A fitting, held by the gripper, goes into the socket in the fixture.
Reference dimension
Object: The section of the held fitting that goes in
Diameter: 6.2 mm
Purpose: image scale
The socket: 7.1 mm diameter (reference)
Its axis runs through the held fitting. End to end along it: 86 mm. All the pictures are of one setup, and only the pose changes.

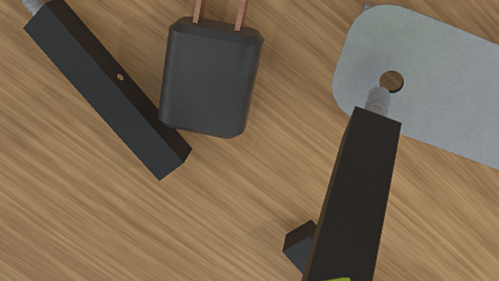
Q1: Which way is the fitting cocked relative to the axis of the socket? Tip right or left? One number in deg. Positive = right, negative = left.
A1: +12

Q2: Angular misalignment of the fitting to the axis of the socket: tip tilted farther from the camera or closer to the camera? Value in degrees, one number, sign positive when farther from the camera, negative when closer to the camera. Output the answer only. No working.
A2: -16

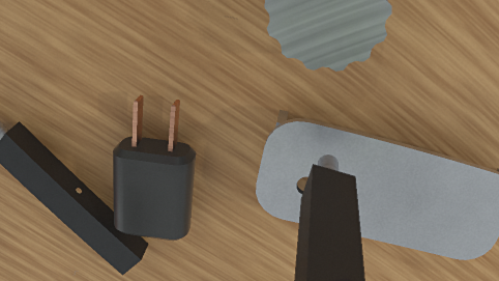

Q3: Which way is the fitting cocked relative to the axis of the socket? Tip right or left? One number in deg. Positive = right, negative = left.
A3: 0

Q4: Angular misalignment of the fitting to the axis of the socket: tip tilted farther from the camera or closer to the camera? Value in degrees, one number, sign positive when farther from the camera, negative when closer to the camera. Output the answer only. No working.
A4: 0

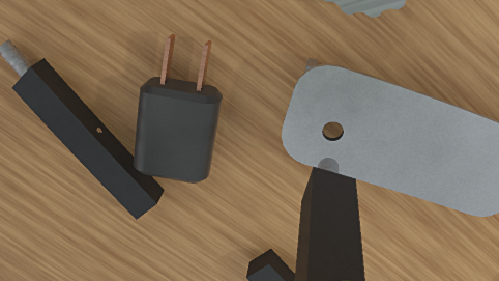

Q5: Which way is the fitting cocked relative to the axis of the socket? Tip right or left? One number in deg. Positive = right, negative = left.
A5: 0

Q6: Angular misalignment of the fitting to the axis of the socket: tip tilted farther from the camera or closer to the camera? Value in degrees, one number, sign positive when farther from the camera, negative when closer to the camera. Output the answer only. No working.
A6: 0

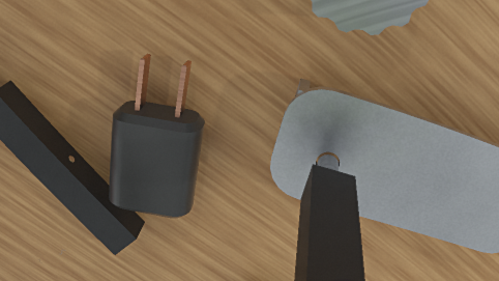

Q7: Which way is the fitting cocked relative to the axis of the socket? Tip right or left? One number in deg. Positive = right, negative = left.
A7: 0

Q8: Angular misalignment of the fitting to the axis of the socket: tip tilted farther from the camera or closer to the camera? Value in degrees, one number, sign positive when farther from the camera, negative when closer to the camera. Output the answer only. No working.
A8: 0

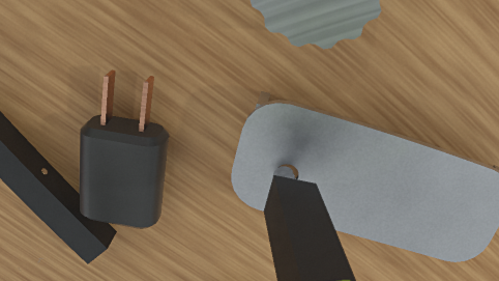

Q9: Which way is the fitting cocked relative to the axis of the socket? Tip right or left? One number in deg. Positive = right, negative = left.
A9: -10

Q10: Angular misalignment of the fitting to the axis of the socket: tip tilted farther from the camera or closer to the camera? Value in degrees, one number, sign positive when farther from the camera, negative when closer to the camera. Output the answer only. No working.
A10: +5

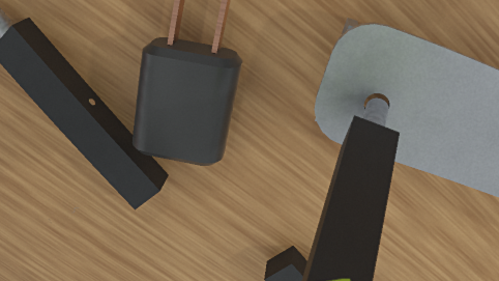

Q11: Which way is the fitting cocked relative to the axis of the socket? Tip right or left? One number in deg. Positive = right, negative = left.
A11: +15

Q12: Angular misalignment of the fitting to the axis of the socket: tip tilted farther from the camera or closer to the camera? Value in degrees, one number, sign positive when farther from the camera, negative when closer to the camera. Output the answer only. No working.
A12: -12

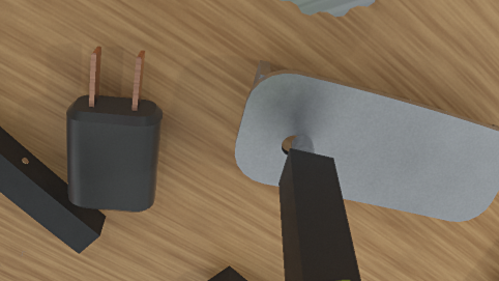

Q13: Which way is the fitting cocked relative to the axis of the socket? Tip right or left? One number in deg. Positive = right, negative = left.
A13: +1

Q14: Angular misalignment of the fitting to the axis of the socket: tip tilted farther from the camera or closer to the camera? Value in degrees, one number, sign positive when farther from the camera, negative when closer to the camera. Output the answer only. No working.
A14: +1

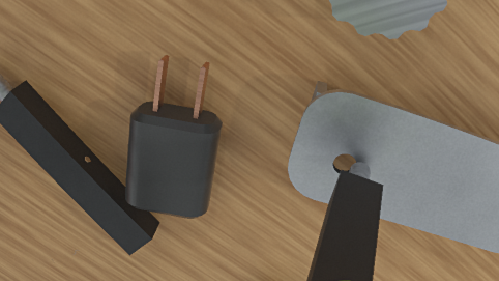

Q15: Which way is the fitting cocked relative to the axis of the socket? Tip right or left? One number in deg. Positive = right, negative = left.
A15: +8

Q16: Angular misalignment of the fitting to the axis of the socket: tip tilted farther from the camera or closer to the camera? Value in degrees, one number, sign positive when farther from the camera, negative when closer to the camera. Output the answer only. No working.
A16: +2
